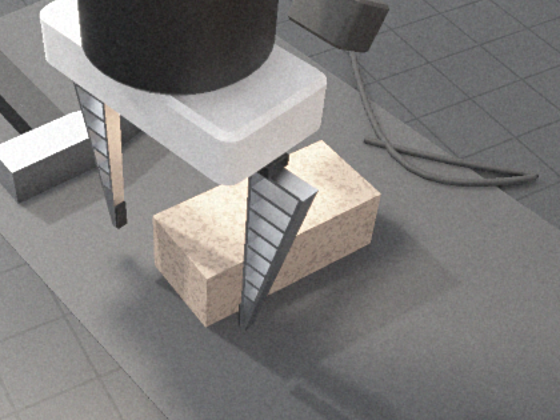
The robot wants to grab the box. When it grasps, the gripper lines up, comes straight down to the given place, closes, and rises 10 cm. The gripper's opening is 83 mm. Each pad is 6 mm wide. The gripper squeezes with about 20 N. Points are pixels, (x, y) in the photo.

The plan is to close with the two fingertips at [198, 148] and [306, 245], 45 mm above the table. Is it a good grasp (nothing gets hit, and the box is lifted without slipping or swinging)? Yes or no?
No
